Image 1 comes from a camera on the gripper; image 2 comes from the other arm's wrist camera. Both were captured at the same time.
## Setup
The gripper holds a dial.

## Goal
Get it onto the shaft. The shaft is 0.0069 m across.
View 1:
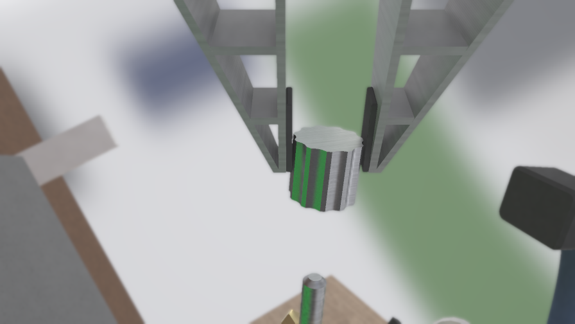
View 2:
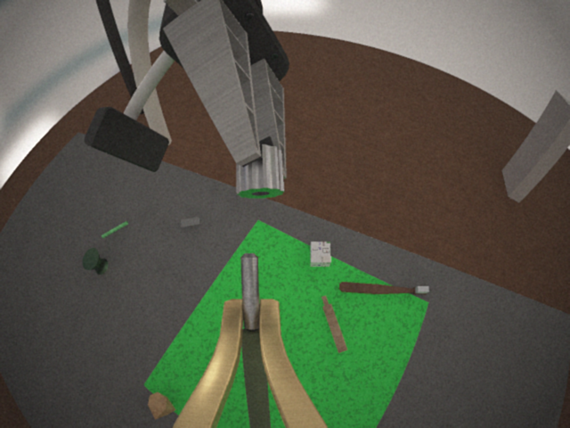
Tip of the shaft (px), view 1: [314, 276]
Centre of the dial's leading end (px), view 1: [322, 194]
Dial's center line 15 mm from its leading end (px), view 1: [328, 144]
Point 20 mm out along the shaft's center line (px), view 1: [321, 215]
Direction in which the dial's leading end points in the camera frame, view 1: [-0.07, 0.91, 0.41]
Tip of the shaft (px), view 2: [249, 253]
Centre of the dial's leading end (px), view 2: [260, 193]
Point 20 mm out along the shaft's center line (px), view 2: [248, 203]
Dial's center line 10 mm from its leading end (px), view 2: [259, 169]
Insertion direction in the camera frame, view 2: [0.03, 0.99, -0.14]
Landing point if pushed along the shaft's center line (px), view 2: [261, 253]
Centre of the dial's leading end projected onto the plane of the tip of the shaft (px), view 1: [315, 265]
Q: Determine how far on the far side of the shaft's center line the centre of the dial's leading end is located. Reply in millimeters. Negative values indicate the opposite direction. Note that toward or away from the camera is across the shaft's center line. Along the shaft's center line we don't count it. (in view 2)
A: -3.1
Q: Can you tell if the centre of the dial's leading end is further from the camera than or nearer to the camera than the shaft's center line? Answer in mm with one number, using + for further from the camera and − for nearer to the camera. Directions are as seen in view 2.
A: -3.1
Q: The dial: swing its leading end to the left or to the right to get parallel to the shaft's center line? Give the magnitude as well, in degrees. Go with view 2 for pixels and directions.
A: Left, 2°
